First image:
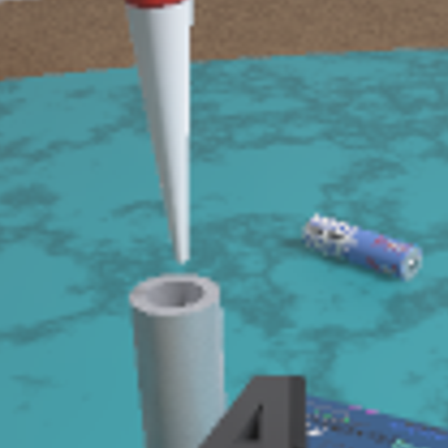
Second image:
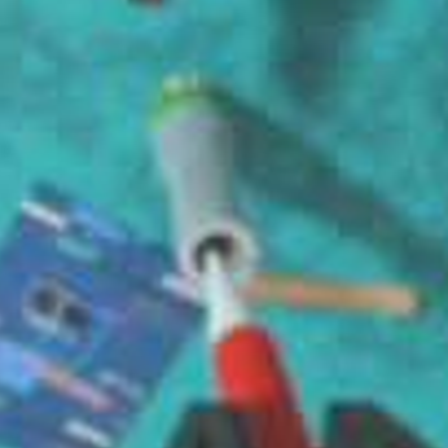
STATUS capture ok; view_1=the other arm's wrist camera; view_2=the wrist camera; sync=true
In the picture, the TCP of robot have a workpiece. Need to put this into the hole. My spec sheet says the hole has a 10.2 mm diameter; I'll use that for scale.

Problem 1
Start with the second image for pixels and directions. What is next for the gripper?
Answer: Tilt the workpiece's tail end 2° to the left and 5° further from the camera, pivoting on its tip. Move the workpiece 1 mm to the right and 3 mm further from the camera. Then push it straight in.

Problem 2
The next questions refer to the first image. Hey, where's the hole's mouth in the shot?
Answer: (174, 294)

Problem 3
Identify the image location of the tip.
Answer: (180, 259)

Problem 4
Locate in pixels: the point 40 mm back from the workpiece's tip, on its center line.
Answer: (160, 30)

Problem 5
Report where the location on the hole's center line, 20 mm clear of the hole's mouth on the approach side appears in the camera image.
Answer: (167, 185)

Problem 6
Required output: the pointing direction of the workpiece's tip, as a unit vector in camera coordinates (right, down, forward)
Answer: [0.03, 0.80, 0.61]

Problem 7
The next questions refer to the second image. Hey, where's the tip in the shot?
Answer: (213, 258)

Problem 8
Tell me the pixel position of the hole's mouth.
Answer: (217, 256)

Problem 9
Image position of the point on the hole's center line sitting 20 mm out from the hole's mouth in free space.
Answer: (226, 300)

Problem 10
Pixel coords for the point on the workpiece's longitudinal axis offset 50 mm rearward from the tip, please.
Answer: (247, 366)

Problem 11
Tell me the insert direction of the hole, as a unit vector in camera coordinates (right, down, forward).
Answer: [0.02, -0.52, 0.85]

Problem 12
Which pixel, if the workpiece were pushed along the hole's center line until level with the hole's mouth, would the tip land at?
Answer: (210, 242)

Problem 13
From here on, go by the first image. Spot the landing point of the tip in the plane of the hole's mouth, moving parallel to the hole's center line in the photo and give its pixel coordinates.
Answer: (183, 301)
